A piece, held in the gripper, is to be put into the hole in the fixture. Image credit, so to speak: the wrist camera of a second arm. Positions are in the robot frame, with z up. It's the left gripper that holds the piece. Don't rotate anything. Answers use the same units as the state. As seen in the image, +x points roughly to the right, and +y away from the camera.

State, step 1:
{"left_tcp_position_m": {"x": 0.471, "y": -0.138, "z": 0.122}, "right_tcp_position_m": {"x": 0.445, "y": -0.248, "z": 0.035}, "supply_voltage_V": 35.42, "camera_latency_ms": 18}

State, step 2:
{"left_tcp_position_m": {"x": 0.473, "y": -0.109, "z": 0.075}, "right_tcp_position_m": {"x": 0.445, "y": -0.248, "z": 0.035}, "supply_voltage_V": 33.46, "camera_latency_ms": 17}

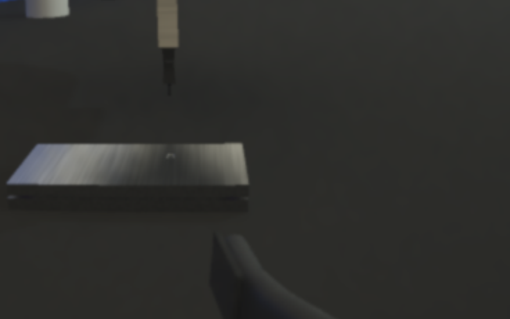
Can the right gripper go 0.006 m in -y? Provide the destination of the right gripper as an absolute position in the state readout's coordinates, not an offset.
{"x": 0.445, "y": -0.254, "z": 0.035}

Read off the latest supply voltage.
33.46 V
